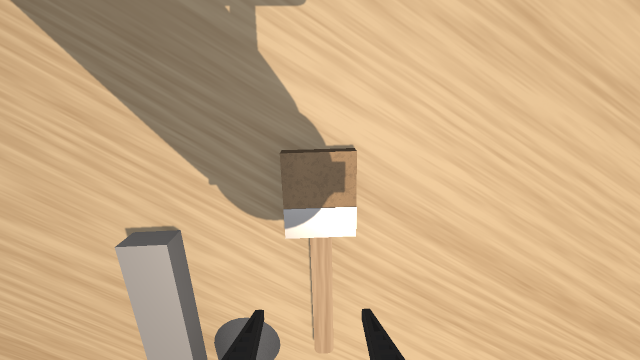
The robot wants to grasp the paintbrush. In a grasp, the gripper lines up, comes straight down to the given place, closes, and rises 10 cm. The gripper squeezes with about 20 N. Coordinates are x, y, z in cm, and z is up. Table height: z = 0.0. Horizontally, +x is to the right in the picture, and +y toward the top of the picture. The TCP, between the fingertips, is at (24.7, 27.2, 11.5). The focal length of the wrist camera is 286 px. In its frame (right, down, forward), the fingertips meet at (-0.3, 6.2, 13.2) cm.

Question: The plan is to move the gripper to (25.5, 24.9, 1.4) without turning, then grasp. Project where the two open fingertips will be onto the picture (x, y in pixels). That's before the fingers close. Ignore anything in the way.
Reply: (294, 246) and (349, 245)

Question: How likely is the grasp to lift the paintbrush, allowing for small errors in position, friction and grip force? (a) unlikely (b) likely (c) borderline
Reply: a
